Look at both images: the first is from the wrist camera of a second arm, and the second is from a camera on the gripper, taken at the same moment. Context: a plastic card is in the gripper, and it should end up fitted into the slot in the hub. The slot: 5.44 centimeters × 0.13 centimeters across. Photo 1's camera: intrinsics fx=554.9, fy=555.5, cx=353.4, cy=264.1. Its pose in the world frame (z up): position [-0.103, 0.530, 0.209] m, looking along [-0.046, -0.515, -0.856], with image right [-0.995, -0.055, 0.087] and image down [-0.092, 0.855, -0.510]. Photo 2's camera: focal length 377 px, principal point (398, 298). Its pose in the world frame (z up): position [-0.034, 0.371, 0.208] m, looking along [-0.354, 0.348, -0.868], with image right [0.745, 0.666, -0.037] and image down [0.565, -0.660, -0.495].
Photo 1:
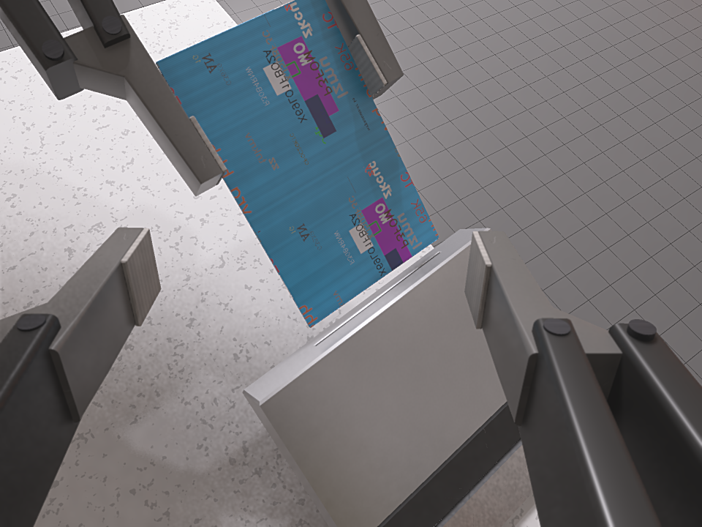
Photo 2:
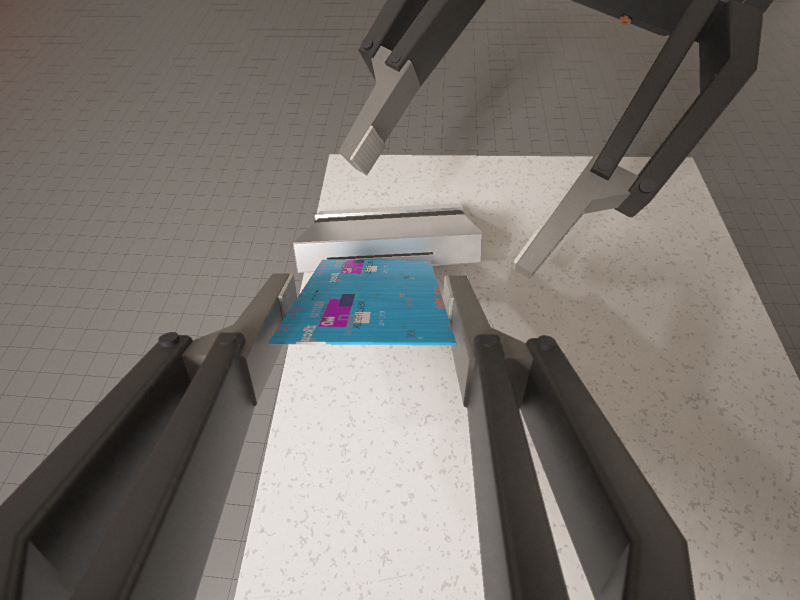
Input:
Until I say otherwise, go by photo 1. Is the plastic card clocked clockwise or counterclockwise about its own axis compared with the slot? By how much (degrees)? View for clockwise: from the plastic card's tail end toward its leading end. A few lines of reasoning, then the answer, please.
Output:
Across its leading end, its midline runs from (313, 325) to (435, 240)
Matched to the slot, that would run from (315, 326) to (433, 240)
So it's rolled about 4° clockwise
So: 4° clockwise
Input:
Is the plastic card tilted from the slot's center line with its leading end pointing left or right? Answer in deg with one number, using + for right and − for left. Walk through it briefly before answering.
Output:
Leading end at (377, 280)
50 mm back along its center line: (303, 139)
If it were straight, that would be at (303, 139)
The difference has a component of 0.0 px right
At about 3.35 px/mm, that's 0.0 / 3.35 = 0.0 mm
Its tail end leans asin(0.0 / 50) = 0° that way
So: 0
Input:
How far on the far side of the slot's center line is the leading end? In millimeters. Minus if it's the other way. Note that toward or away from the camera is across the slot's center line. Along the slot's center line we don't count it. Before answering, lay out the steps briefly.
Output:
Photo 1: leading end at (377, 280), slot at (381, 295)
Photo 2: leading end at (376, 260), slot at (380, 256)
Let g be the gap along the axis, d the offset away from photo 1's camera, and s the offset to the right in photo 1
s ≈ 1.3 mm
In photo 1 it looks 4.8 mm out along the axis: 0.94 g + 0.34 d = 4.8
In photo 2 it looks 2.4 mm out along the axis: 0.27 g + 0.94 d - 0.23 s = 2.4
Solving: g = 4.5 mm, d = 1.6 mm
So: 1.6
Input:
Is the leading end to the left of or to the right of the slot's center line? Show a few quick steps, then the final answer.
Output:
Leading end at (377, 280), slot at (381, 295)
Gap along the axis ≈ 4.5 mm
Pushed straight in, it lands at (383, 292)
Its miss has a component of 3.9 px right
Scale that way ≈ 3.09 px/mm
Offset = 3.9 / 3.09 = 1.3 mm
So: Right
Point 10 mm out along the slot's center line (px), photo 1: (367, 269)
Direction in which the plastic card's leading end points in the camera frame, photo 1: [0.46, 0.85, 0.27]
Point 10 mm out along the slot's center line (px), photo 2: (379, 261)
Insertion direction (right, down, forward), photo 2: [-0.01, -0.37, 0.93]
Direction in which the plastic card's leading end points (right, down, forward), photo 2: [-0.01, -0.37, 0.93]
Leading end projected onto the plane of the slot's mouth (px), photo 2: (376, 258)
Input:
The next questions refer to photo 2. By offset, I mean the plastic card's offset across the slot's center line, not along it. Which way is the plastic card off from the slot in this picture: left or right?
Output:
left
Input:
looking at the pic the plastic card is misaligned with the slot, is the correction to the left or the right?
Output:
to the right
